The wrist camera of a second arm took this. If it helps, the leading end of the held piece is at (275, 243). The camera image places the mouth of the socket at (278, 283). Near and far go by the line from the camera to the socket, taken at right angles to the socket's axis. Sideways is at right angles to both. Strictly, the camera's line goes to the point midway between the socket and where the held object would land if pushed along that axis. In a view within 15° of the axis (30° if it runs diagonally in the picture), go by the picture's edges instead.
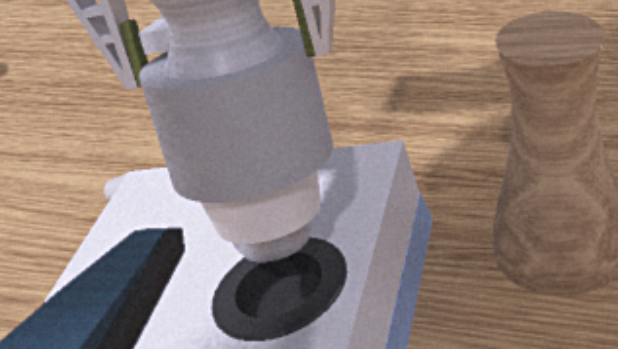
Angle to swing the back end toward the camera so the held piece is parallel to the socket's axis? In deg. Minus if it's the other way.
+8
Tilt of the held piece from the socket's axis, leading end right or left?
Left
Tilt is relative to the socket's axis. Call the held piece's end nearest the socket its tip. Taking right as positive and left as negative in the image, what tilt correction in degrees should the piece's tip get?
7°
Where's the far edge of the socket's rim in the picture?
(267, 258)
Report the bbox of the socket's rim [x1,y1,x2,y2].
[234, 252, 321, 317]
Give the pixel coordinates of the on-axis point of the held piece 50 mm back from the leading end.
(228, 66)
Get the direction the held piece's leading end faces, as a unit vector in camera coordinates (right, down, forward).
[0.15, 0.92, 0.37]
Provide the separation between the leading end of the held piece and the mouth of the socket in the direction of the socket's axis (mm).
11.8 mm
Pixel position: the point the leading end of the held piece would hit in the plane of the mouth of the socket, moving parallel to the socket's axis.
(289, 275)
